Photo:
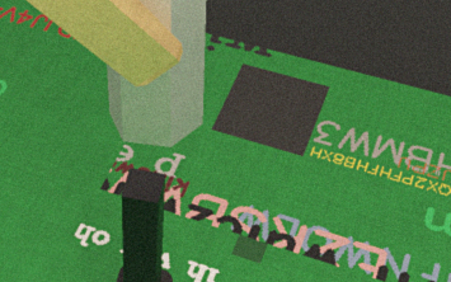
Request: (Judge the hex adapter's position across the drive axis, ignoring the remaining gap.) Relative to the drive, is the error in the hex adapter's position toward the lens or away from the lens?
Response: Away from the lens
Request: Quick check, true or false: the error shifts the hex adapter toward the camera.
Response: False
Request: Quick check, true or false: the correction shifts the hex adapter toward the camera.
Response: True
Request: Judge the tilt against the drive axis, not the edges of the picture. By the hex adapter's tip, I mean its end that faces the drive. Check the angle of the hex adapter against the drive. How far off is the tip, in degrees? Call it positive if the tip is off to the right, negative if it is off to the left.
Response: +2°
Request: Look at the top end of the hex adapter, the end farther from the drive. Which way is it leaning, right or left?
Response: Left
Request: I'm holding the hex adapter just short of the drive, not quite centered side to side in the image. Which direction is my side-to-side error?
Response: Rightward.
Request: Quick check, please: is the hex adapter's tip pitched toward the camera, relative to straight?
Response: Yes
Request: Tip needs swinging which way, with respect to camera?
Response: Away from the camera.
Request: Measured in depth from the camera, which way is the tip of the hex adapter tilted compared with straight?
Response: Toward the camera
